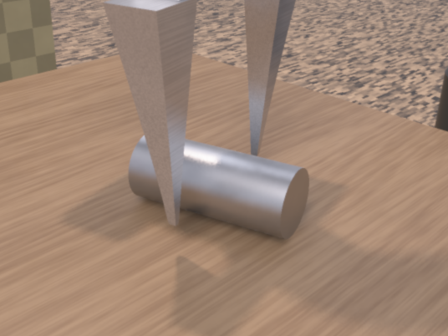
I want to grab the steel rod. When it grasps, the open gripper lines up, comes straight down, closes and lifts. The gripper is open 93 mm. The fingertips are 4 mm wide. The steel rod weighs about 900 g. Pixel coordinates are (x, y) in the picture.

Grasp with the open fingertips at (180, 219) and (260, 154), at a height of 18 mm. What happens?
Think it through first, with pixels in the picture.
Way in: clear.
The fingers overlap it by 21 mm from their tips.
Width at the pads: 39 mm
Once gripped, the pads press on it head-on.
Weight: about 900 g
Center of mass: (218, 182), 3 mm horizontally from the middle of where it's gripped
The pads can hold that.
Answer: It's held firmly, and lifts cleanly.
